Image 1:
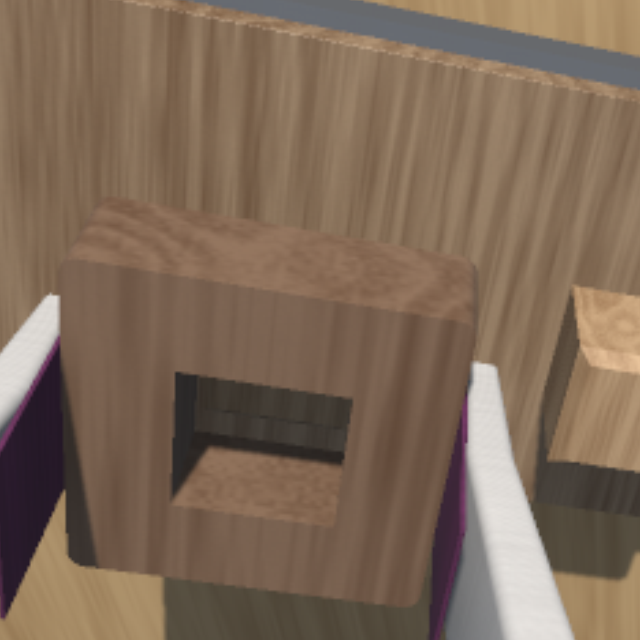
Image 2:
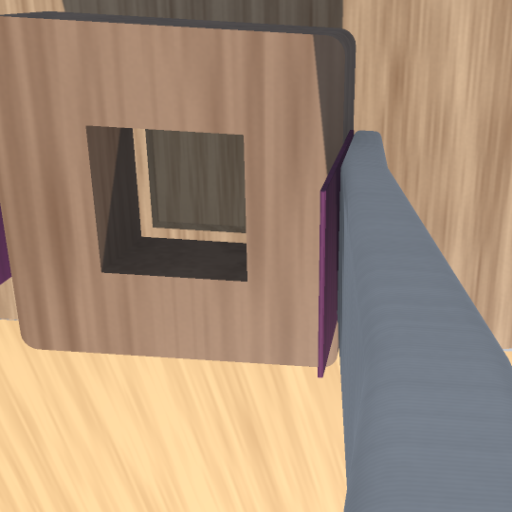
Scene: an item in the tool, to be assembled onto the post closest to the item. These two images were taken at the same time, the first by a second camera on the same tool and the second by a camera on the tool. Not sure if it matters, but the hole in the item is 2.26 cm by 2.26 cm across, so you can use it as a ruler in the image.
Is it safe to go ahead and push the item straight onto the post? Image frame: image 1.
Yes. It's lined up and straight, so push it straight on.
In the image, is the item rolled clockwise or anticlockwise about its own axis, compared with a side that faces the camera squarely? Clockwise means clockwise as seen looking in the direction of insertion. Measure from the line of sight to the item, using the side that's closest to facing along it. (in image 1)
Anticlockwise
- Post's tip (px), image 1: [279, 368]
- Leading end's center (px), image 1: [276, 381]
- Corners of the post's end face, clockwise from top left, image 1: [220, 306], [348, 326], [334, 426], [214, 408]
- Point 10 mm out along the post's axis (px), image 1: [269, 408]
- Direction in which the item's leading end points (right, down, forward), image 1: [-0.03, -0.60, 0.80]
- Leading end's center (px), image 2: [202, 177]
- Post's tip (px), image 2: [207, 174]
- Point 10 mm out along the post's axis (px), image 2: [190, 189]
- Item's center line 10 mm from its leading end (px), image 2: [184, 193]
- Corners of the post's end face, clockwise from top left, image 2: [151, 118], [258, 125], [260, 227], [159, 221]
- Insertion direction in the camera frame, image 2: [0.03, -0.37, 0.93]
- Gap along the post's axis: 0.0031 m
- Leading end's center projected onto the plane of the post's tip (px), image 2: [207, 173]
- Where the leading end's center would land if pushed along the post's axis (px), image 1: [279, 369]
